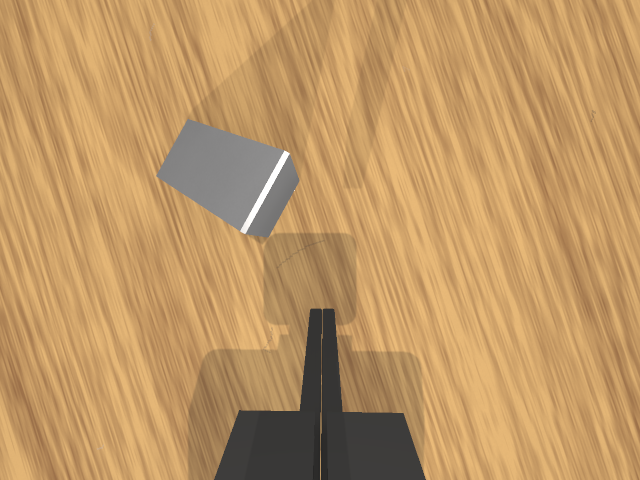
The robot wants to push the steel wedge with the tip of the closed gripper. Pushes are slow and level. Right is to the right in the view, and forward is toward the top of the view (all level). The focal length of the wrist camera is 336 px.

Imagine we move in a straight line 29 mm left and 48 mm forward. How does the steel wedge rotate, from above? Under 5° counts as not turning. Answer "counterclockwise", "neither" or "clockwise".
neither

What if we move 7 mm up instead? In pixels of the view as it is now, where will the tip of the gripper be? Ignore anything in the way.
(321, 339)

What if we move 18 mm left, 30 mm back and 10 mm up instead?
(266, 432)

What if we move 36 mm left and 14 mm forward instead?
(221, 296)

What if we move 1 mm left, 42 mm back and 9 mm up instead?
(318, 466)

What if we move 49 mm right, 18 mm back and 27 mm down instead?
(433, 359)

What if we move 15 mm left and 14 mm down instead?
(285, 324)
